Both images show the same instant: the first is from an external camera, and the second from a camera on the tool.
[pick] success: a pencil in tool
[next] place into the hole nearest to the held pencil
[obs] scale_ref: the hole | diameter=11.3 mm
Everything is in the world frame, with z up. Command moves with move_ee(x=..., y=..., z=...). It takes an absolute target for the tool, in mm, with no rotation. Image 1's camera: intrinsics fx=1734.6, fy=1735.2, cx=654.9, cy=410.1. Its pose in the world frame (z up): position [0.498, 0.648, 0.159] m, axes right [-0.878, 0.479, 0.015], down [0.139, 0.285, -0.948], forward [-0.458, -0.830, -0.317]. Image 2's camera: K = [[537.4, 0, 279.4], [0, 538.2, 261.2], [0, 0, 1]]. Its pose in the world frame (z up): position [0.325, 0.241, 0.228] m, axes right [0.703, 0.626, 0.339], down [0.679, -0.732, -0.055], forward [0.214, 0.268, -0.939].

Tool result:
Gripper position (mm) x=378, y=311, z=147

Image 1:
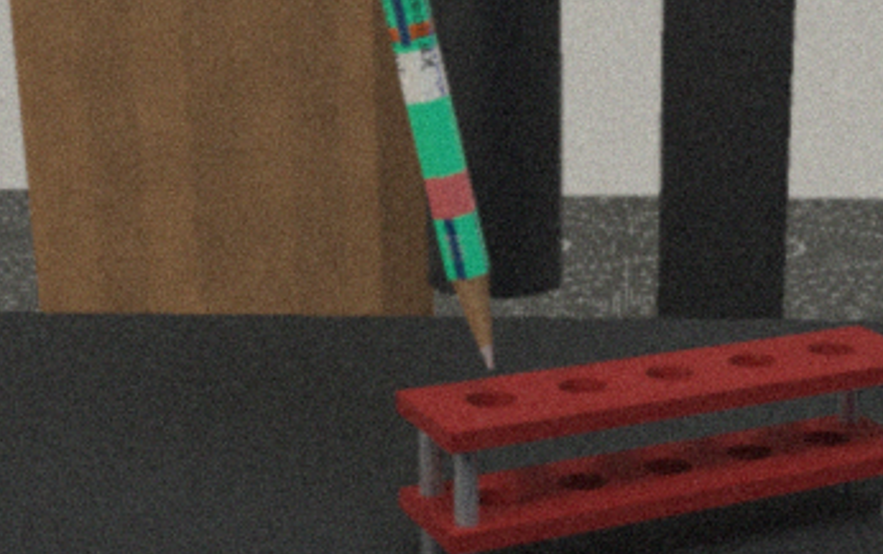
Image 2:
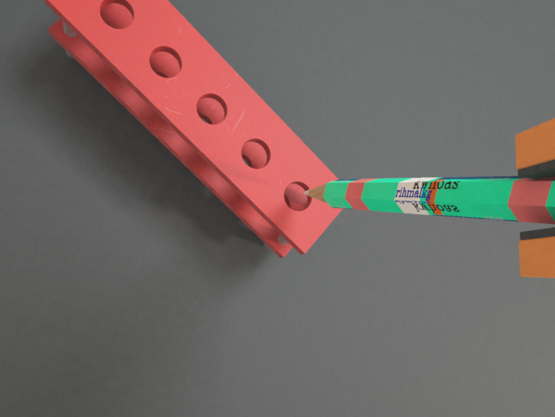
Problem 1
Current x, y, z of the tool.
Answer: x=378, y=311, z=147
